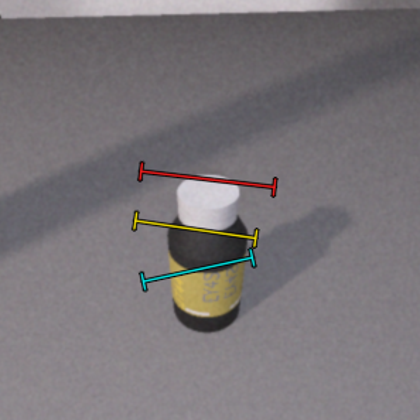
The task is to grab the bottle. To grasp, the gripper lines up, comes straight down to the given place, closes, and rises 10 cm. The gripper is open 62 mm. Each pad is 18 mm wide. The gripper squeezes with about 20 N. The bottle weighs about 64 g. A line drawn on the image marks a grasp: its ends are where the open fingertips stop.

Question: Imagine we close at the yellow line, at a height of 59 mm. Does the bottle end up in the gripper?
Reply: Yes.
